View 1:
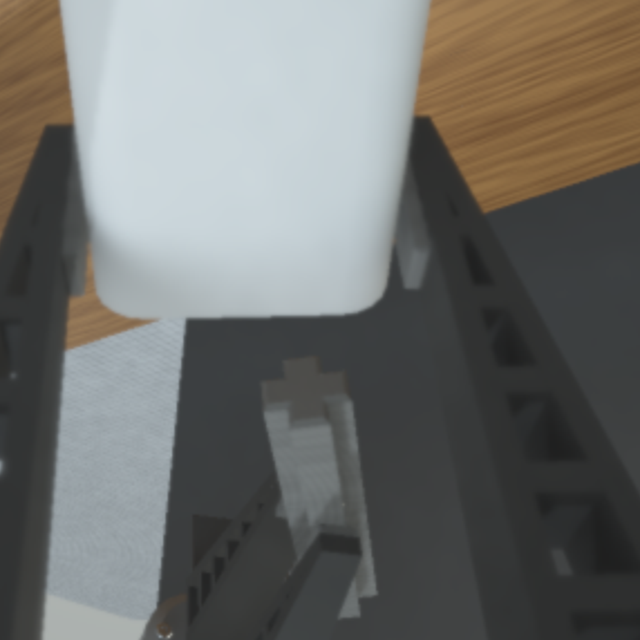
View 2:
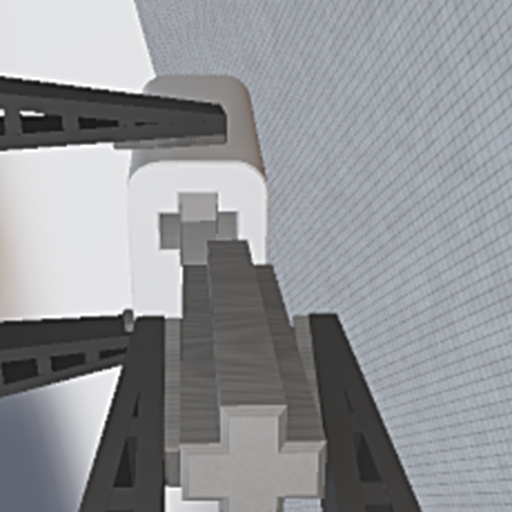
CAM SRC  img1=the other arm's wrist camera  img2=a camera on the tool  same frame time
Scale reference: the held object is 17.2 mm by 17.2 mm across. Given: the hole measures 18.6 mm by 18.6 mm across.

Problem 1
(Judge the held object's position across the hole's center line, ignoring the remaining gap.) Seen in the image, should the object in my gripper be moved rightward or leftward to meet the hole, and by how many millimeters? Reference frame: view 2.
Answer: Leftward, 5 mm
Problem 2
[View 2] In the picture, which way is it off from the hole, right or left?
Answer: right
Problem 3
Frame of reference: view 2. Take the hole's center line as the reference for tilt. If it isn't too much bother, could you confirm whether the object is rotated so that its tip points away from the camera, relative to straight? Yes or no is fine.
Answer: Yes
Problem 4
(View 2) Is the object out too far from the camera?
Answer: No
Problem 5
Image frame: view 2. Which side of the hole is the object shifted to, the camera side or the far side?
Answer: The camera side, 7 mm.
